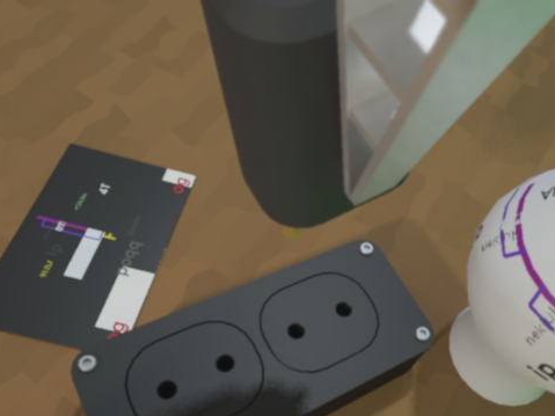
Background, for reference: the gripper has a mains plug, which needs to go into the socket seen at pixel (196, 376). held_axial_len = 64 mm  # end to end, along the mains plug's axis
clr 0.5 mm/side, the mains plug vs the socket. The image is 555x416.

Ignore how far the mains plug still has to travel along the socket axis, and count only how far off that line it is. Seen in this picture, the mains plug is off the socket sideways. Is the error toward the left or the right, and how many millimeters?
Toward the right, 30.1 mm
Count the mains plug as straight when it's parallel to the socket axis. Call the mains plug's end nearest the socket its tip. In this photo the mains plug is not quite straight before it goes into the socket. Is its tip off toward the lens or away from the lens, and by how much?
Away from the lens, 2°
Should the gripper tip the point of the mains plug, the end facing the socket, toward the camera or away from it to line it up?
Toward the camera
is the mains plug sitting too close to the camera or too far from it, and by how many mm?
too far from the camera, 19.8 mm
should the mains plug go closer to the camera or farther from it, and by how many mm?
closer to the camera, 19.8 mm
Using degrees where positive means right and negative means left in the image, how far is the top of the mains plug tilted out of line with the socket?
-10°
